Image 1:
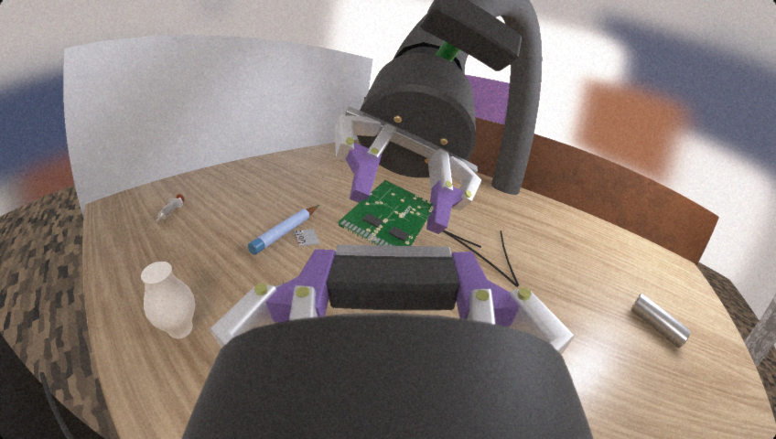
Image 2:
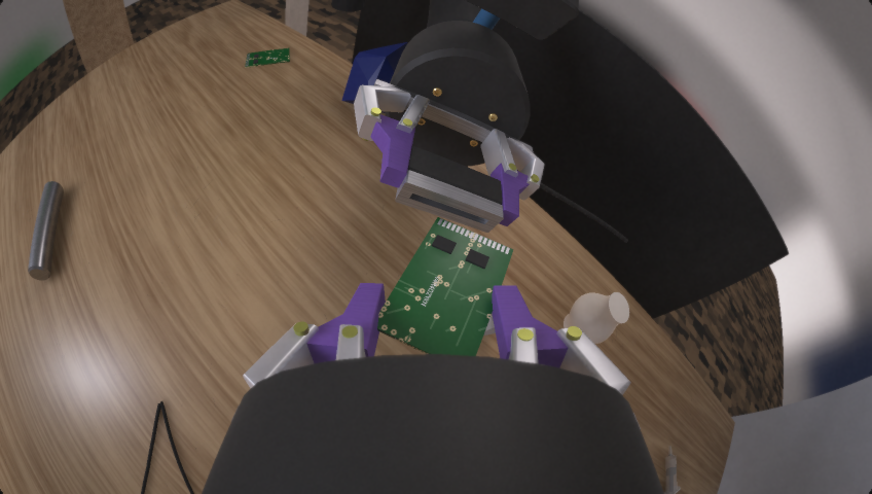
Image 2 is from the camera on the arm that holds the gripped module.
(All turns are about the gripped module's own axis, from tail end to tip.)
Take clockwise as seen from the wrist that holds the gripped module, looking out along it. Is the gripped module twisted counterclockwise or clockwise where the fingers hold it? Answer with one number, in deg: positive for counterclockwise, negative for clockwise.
-9
